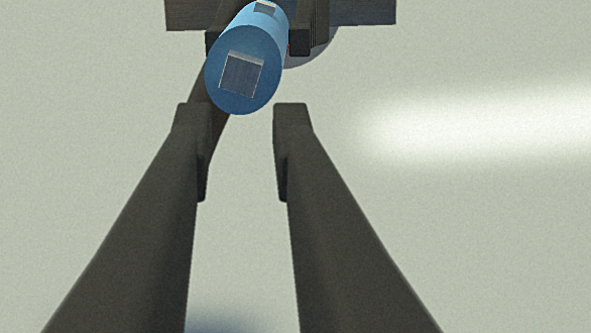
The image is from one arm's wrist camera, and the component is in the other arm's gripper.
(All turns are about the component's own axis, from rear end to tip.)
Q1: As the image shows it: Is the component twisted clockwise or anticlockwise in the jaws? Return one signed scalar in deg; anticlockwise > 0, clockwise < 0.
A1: -19
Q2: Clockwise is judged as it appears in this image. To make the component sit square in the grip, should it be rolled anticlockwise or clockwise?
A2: anticlockwise
